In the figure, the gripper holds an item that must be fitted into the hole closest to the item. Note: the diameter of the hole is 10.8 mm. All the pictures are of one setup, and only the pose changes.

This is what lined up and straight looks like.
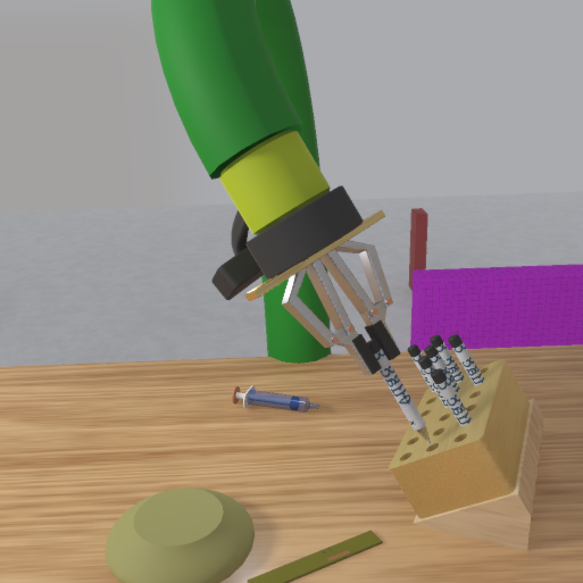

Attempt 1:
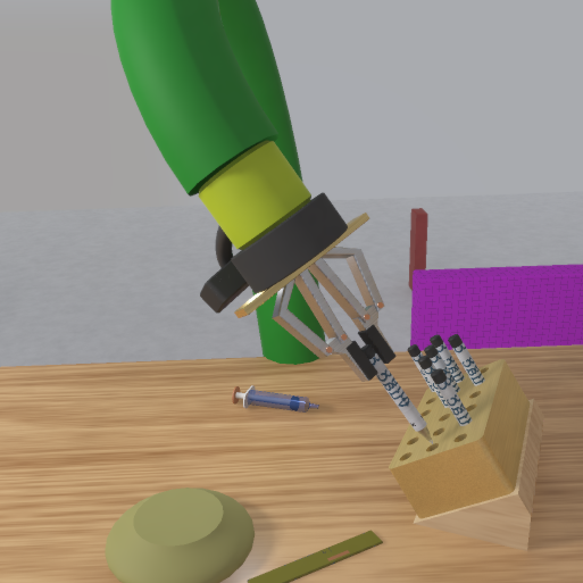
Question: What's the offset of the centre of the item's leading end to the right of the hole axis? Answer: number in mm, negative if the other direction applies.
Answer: 1.7

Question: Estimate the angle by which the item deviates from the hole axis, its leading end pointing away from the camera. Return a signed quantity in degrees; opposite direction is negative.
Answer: 2

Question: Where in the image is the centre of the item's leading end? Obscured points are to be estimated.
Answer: [433, 443]

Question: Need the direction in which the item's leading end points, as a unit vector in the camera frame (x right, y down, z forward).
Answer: [0.58, 0.80, 0.10]
